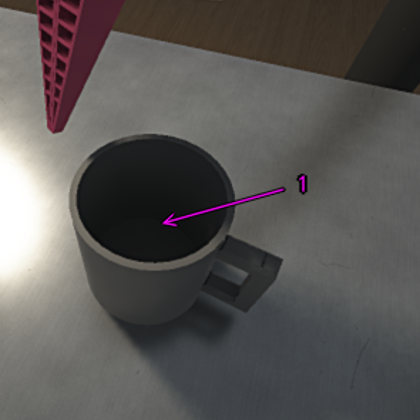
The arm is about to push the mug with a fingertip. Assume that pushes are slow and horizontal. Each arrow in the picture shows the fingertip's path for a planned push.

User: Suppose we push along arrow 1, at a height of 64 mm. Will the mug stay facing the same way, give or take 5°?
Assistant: Yes.

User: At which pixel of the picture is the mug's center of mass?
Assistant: (156, 246)

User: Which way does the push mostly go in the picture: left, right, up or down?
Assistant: left
